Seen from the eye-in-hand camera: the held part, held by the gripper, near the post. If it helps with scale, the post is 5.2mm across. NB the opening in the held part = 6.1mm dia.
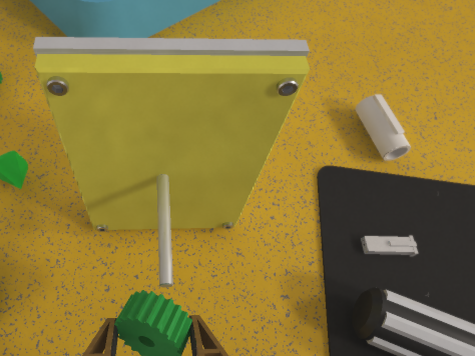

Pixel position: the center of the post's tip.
(166, 285)
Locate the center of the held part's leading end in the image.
(160, 313)
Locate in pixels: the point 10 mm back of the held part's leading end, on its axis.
(148, 338)
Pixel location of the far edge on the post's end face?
(166, 287)
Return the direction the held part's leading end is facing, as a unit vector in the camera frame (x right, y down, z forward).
[0.38, -0.59, 0.71]
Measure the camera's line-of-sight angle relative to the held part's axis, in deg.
62°
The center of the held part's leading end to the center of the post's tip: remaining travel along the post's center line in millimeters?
9 mm
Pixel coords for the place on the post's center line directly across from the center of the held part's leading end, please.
(167, 312)
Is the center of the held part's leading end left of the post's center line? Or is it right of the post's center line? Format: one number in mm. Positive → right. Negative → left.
-2
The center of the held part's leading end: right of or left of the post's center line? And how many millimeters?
Left, 2 mm
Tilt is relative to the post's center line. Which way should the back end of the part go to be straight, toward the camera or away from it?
Away from the camera, by 21°.
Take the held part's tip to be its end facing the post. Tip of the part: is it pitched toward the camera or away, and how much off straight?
Away, 21°
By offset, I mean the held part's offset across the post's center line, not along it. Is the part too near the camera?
No
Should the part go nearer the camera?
Yes
